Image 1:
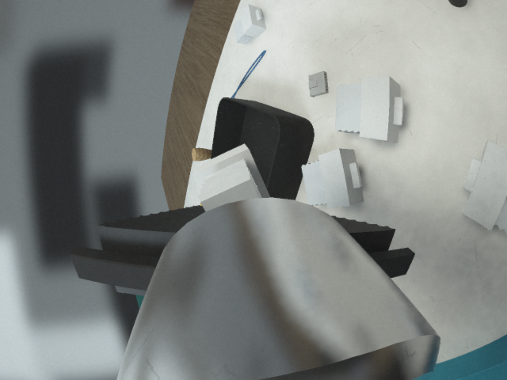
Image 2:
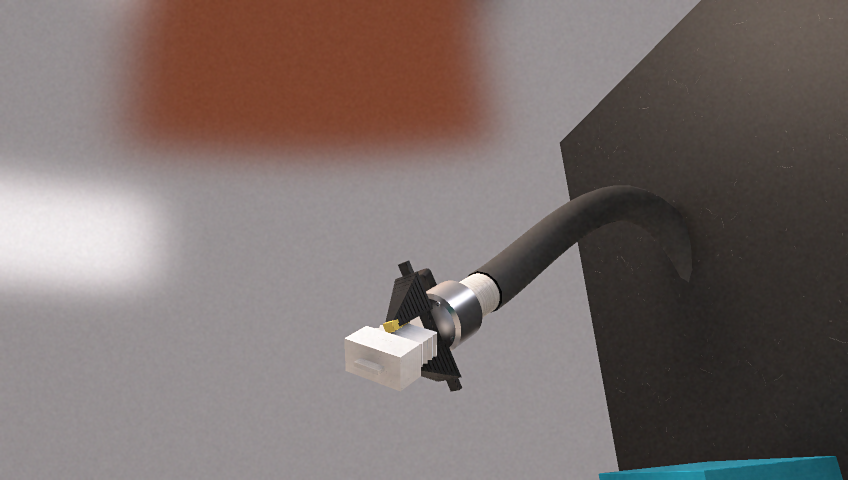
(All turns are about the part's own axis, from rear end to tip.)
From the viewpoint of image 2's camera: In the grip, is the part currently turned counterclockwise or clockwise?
Clockwise

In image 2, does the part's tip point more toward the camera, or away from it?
Toward
